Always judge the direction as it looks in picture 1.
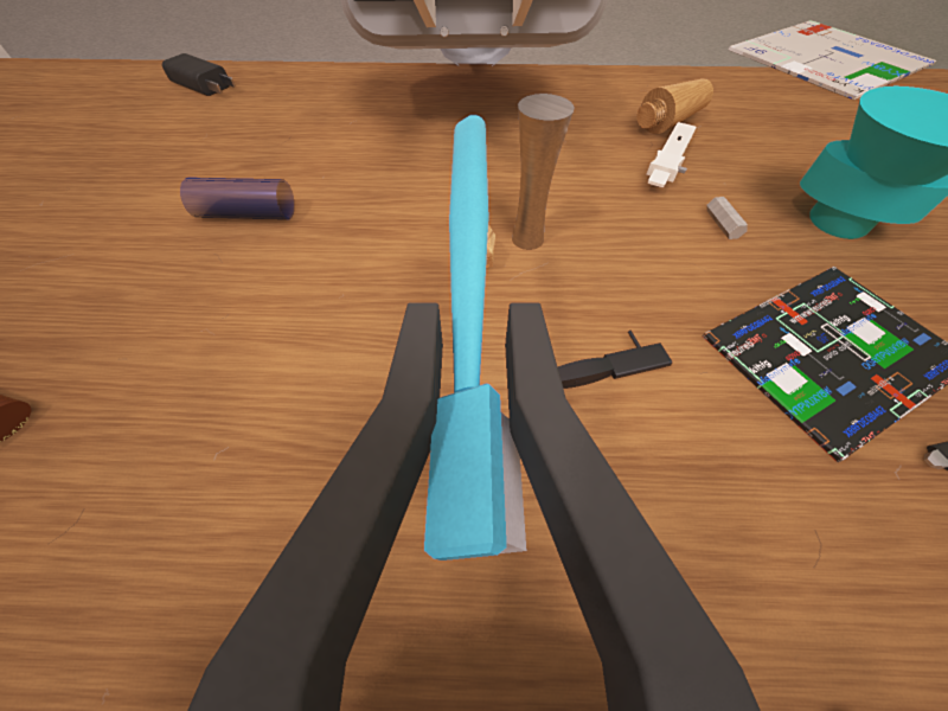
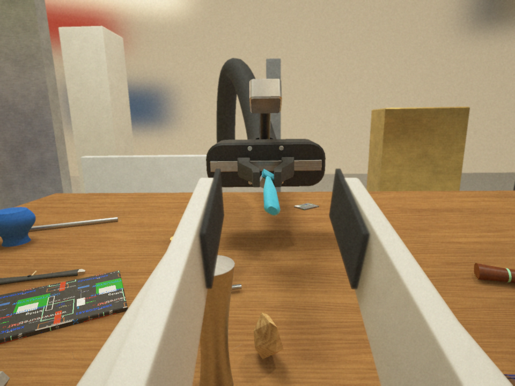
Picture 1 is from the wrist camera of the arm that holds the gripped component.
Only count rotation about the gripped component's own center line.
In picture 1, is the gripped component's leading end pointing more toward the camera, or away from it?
away
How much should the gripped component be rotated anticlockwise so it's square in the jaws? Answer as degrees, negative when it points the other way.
-30
